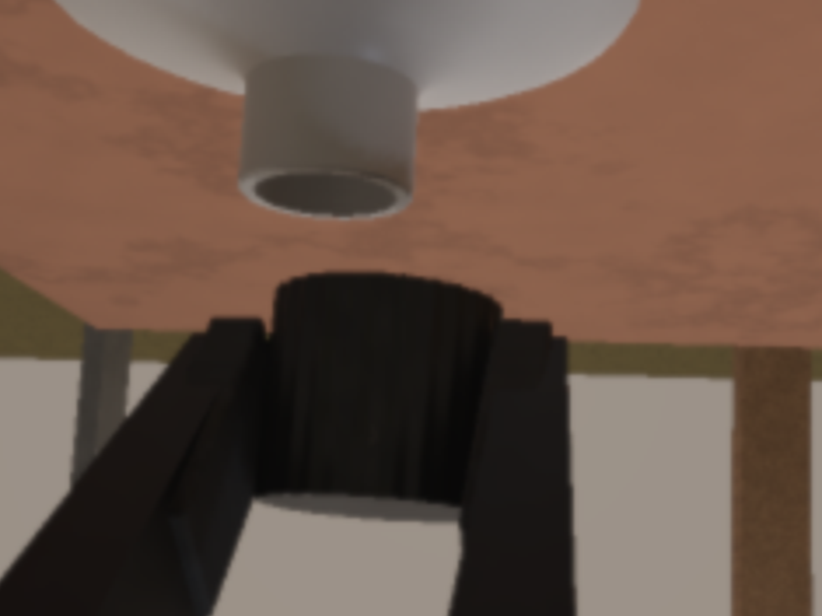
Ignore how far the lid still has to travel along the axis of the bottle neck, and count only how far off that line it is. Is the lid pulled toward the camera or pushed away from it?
pulled

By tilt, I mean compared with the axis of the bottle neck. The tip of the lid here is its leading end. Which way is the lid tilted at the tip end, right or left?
Right

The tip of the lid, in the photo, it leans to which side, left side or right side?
right

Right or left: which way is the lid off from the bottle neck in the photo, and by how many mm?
Right, 7.2 mm

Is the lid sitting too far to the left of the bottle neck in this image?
No
